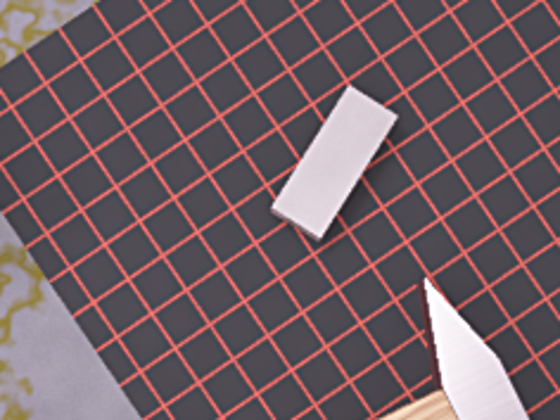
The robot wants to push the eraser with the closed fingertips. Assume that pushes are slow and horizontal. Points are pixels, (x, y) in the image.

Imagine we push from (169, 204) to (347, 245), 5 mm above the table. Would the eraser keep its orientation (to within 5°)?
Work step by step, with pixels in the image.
In the image, it goes mostly right.
The center of mass is at (333, 164).
The push's line passes below the center of mass.
Pushing right, below the center of mass, turns it counterclockwise.
Answer: No
